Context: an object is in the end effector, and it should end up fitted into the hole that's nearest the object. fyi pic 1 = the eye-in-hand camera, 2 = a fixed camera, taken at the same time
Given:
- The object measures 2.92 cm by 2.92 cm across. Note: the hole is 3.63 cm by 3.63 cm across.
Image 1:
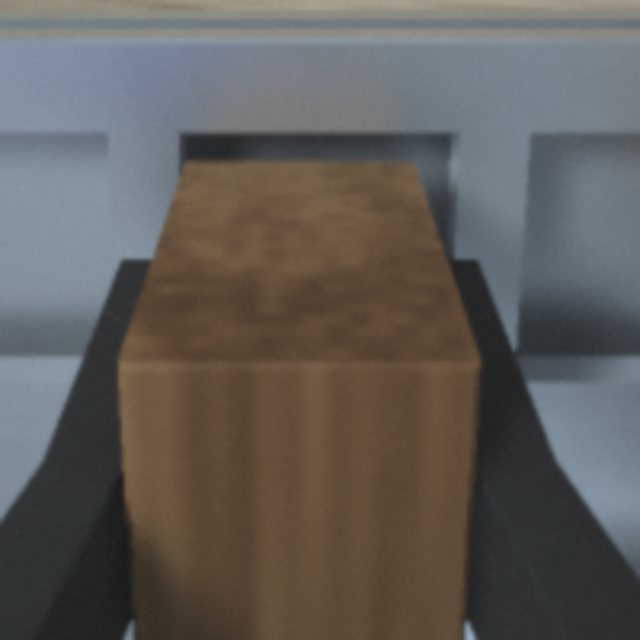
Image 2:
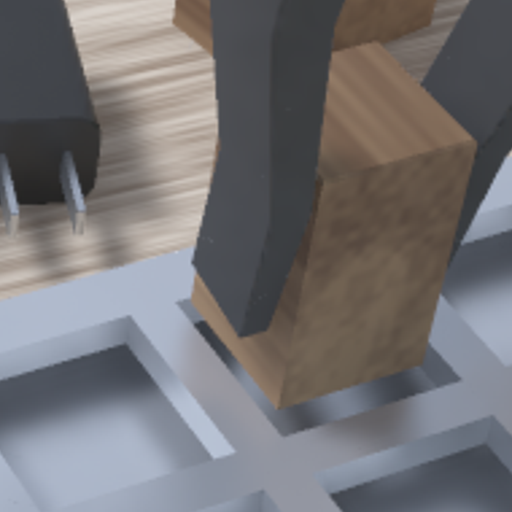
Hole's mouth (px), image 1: x=318, y=261
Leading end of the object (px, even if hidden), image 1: x=299, y=264
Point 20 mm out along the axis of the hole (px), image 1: x=321, y=336
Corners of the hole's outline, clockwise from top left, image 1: x=178, y=132, x=460, y=132, x=448, y=381, x=187, y=381
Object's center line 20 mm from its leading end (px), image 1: x=299, y=340
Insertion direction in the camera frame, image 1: [0.00, -0.28, 0.96]
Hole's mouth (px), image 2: x=316, y=340
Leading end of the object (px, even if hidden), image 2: x=304, y=335
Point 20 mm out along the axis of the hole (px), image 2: x=335, y=254
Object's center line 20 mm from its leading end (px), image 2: x=322, y=248
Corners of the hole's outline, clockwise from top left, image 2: x=175, y=302, x=348, y=251, x=462, y=380, x=282, y=437
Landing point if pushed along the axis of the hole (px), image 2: x=303, y=342
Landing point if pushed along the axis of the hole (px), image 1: x=299, y=258

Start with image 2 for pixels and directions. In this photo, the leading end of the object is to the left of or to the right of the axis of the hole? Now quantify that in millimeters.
Left, 2 mm

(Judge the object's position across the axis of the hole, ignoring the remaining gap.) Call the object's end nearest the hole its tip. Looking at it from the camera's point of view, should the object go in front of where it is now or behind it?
behind

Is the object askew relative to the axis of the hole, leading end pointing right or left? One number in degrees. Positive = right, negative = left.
0.1
